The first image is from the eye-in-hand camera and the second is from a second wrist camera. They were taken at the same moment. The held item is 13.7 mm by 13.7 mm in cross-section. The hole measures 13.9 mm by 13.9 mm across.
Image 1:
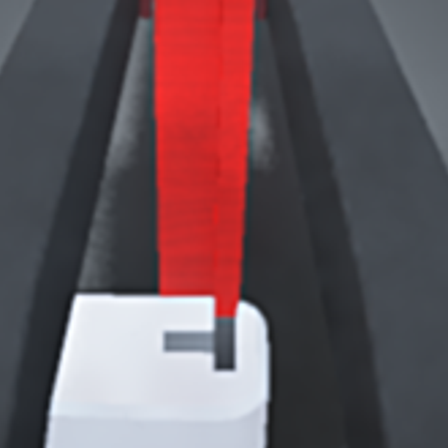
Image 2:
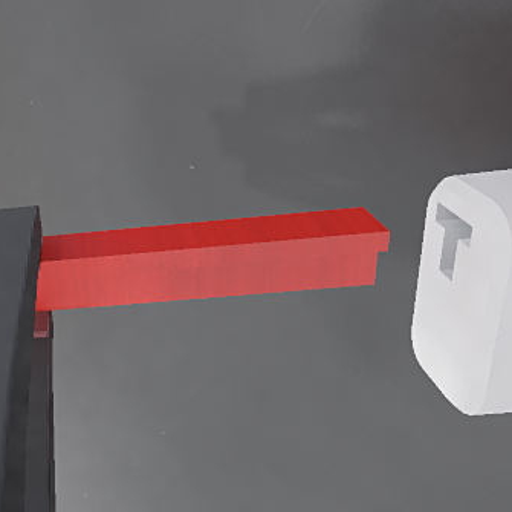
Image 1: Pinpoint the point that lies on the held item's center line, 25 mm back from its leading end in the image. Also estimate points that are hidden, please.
[200, 191]

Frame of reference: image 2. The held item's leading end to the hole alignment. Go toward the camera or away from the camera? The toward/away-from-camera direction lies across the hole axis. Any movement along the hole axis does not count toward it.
Toward

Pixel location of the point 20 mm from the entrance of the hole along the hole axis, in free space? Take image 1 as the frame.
[198, 274]

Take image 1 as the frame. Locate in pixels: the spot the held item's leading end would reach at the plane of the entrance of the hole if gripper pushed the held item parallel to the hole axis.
[200, 334]

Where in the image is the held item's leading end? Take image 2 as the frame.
[372, 249]

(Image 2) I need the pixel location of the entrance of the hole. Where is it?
[449, 245]

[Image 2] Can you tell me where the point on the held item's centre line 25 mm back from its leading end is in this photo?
[249, 259]

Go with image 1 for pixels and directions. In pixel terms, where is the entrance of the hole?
[199, 341]

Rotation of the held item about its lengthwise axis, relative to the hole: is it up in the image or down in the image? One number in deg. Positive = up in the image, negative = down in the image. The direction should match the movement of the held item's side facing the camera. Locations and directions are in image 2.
+1

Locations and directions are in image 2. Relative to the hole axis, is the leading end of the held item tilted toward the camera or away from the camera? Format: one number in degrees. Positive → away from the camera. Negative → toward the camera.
+1

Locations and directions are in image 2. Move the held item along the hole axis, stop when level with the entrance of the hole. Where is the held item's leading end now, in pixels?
[445, 241]

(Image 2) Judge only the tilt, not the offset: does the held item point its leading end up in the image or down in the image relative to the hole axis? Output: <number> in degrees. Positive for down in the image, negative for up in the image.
+1

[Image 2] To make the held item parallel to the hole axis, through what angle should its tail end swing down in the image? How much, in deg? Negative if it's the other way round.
+1

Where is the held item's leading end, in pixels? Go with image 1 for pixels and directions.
[199, 287]
